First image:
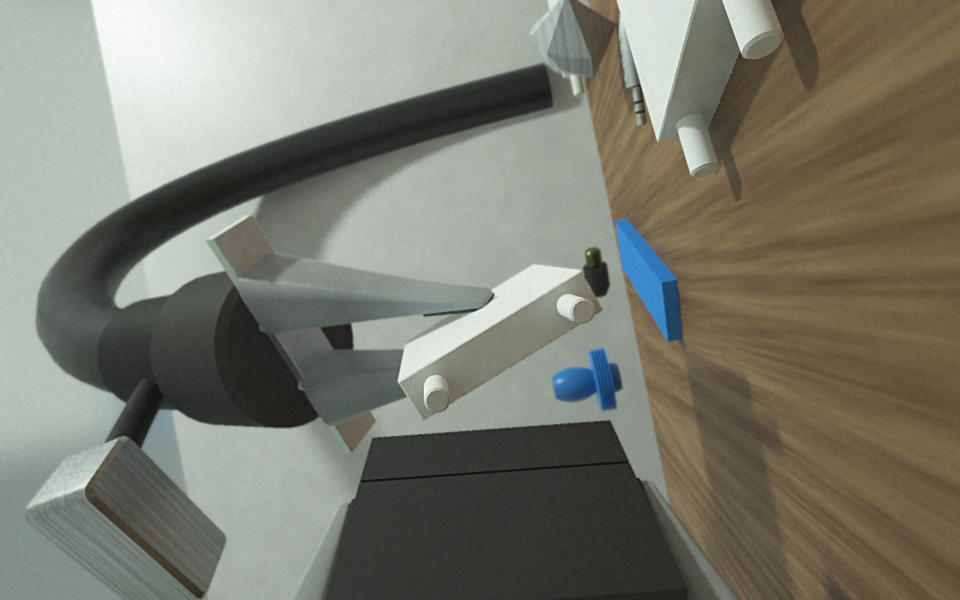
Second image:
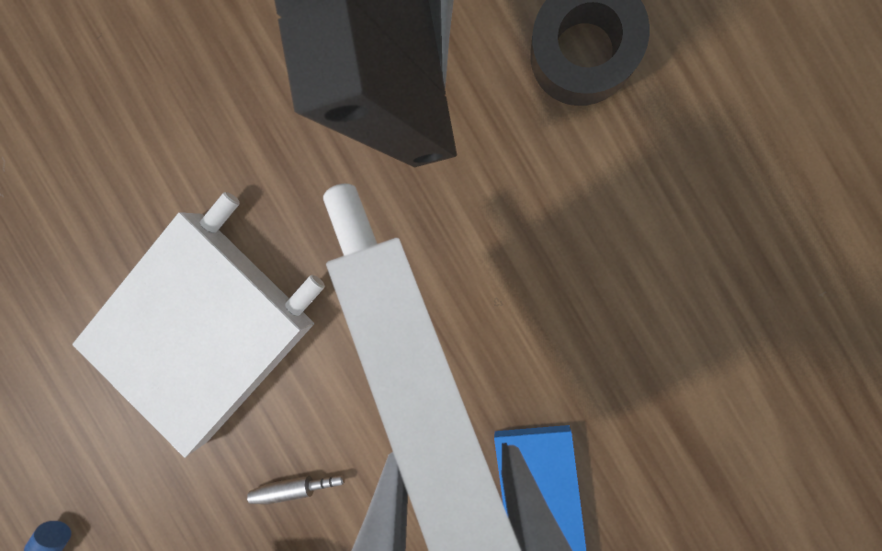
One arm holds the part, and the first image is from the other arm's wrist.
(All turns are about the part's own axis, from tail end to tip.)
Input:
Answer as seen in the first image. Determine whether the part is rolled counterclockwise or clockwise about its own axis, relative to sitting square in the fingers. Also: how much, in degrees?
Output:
Counterclockwise, 6.3 deg
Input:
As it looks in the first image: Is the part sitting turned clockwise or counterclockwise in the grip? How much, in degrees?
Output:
Counterclockwise, 6.3 deg
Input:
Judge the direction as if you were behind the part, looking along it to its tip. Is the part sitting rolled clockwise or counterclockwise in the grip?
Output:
Clockwise
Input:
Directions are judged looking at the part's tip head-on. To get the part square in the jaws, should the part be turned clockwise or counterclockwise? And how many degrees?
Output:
Clockwise, 6.3 deg
